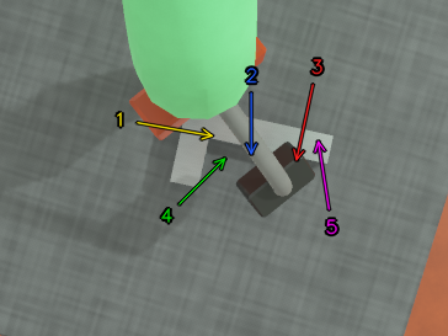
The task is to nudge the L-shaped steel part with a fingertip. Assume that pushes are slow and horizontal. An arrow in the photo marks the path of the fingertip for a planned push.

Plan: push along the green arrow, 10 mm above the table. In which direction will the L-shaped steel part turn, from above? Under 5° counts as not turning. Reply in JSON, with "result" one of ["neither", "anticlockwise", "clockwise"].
{"result": "neither"}
